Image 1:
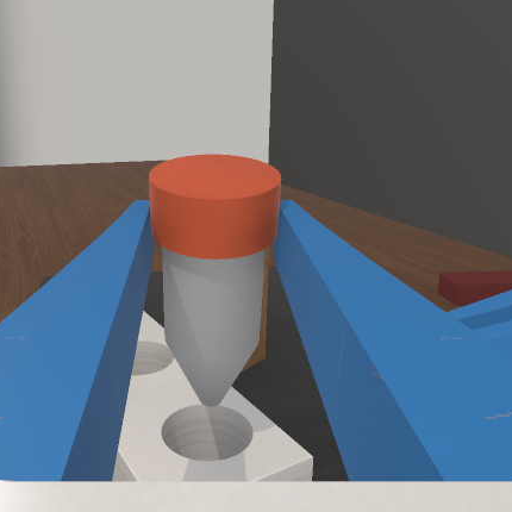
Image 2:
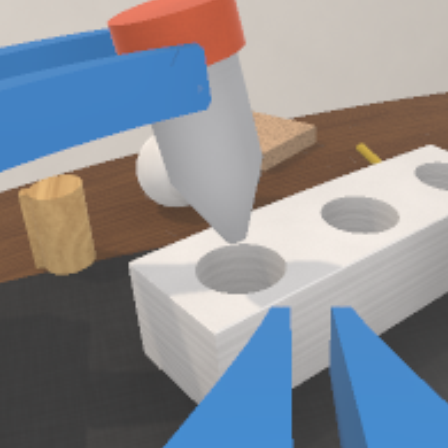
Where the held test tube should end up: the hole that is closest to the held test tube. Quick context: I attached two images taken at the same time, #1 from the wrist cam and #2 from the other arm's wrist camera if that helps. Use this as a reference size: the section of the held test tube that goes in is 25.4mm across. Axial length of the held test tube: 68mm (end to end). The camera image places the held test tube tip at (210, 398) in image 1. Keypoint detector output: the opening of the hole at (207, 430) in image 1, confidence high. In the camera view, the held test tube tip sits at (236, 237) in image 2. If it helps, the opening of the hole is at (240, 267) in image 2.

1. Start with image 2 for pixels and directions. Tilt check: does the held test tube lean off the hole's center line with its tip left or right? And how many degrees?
11° right
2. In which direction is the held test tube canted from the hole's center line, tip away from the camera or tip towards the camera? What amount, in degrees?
1° away
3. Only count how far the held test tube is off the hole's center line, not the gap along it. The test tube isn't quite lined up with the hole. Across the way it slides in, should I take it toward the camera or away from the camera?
away
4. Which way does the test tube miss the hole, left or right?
left
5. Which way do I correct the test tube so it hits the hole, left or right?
right
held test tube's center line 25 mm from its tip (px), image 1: (212, 327)
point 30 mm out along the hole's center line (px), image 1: (207, 336)
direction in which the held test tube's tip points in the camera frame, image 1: [0.00, 0.90, 0.43]
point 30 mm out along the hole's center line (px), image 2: (236, 174)
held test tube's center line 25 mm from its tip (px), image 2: (213, 159)
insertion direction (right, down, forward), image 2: [0.00, 0.77, 0.64]
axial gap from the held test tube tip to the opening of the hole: 11.1 mm
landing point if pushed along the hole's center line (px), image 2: (237, 269)
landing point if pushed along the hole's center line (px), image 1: (210, 432)
